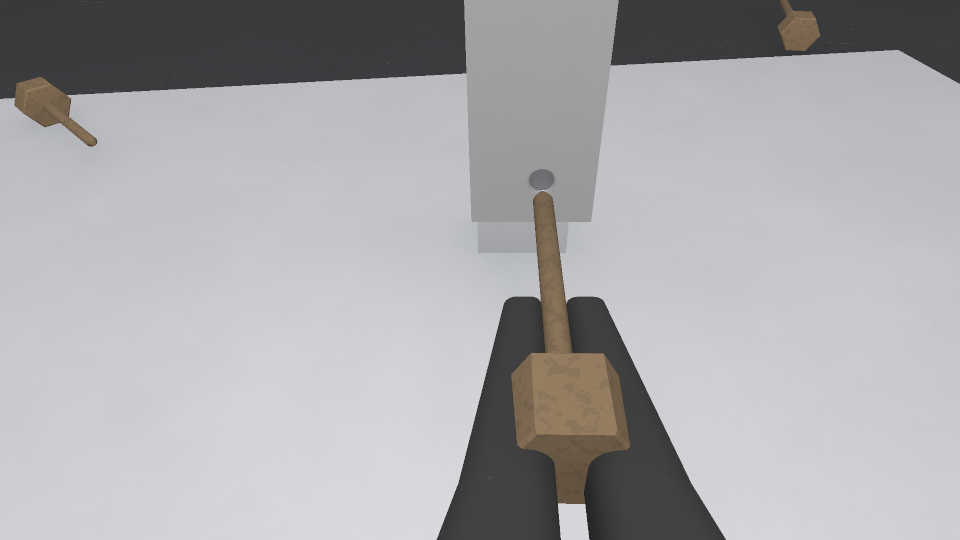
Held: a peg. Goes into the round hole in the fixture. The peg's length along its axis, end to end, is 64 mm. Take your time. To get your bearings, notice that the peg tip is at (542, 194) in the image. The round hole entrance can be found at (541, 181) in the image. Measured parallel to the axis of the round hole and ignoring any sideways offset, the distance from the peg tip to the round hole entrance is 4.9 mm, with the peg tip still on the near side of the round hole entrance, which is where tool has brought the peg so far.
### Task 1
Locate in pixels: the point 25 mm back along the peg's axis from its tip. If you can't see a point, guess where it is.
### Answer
(550, 272)

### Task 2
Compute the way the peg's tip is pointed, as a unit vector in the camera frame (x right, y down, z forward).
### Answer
[0.02, -0.64, 0.77]

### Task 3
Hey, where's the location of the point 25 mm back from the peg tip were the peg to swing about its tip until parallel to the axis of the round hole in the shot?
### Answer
(550, 272)

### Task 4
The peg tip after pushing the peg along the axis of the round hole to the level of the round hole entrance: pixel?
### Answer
(541, 182)
